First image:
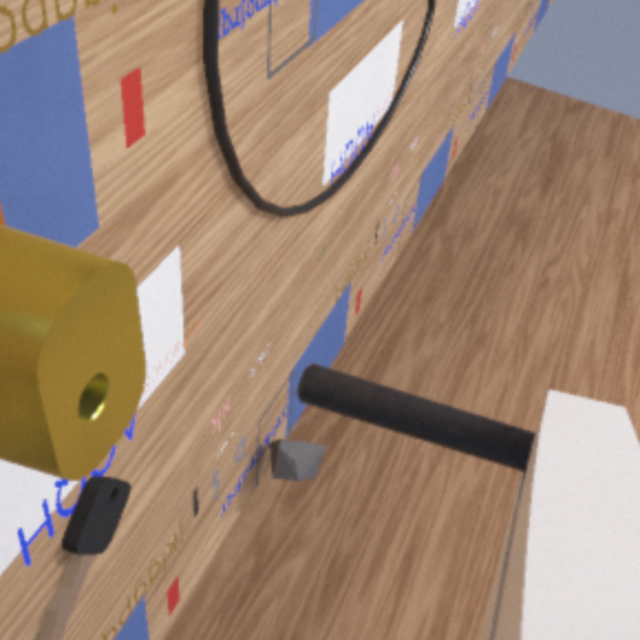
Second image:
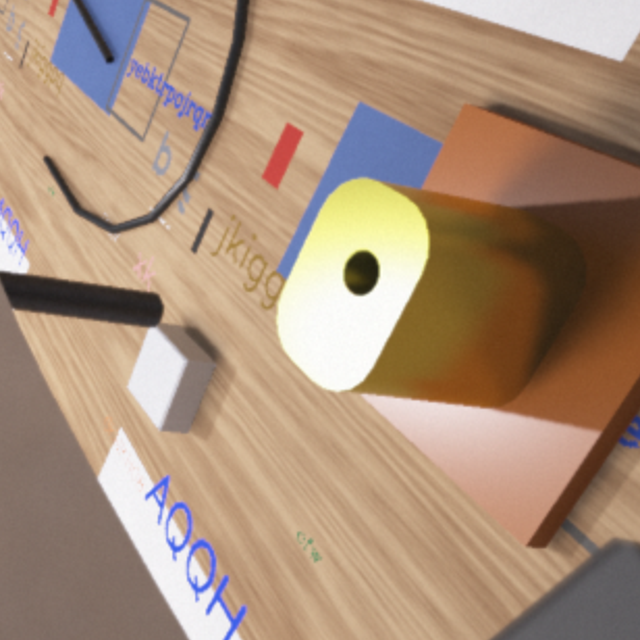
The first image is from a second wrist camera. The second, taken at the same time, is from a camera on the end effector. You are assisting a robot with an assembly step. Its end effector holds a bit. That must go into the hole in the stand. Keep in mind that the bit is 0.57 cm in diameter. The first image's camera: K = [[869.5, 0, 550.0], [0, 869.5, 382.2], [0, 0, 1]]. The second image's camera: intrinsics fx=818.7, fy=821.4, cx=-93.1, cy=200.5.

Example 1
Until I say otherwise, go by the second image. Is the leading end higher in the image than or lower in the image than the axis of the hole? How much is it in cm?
lower, 1.08 cm

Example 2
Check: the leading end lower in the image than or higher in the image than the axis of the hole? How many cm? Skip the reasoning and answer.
lower, 1.08 cm

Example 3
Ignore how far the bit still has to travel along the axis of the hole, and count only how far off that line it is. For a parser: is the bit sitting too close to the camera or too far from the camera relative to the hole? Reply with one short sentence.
It is too far from the camera.

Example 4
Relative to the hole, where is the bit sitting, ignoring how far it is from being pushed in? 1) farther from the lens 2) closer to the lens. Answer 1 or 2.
1

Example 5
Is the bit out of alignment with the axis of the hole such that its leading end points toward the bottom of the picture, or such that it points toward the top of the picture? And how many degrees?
0°

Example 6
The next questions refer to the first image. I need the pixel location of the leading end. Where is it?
(303, 381)

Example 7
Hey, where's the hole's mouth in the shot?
(93, 397)

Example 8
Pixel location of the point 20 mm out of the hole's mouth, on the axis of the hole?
(226, 438)

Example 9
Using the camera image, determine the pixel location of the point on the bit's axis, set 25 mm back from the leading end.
(476, 435)

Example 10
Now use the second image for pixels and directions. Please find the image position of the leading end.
(156, 310)

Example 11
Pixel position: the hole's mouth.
(361, 272)

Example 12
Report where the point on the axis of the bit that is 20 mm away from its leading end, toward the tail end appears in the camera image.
(40, 294)

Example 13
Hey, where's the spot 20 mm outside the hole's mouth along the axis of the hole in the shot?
(252, 255)

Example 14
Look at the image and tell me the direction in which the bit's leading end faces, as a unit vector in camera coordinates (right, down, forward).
[0.96, 0.16, 0.24]

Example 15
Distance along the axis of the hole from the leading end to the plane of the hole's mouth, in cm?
2.99 cm

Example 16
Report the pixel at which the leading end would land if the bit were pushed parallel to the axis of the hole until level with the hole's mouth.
(313, 332)

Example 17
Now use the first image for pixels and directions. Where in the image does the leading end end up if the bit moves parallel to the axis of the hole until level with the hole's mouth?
(95, 316)

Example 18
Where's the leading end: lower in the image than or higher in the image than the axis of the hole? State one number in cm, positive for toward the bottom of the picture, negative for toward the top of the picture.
-1.09

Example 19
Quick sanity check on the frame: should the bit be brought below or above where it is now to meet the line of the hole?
Below
